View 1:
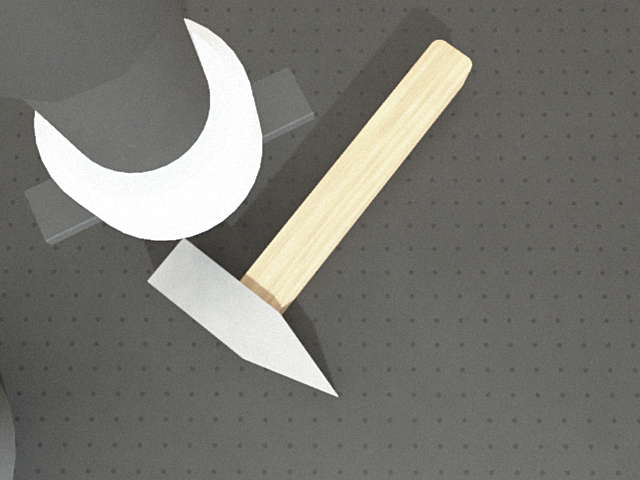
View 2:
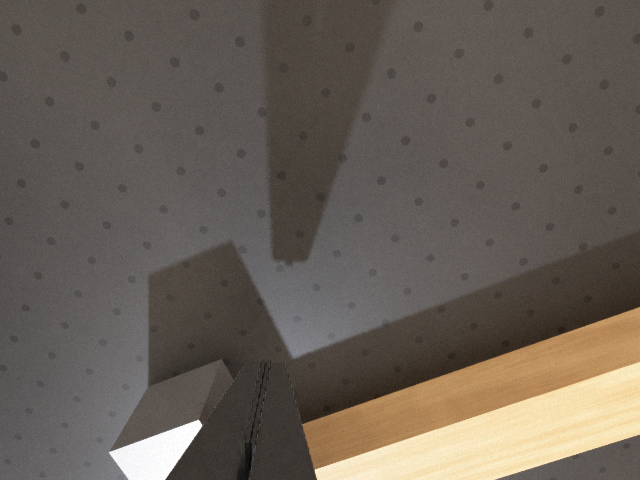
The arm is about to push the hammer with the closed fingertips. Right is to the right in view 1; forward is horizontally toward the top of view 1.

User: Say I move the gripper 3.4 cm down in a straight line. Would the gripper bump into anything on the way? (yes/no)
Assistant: yes
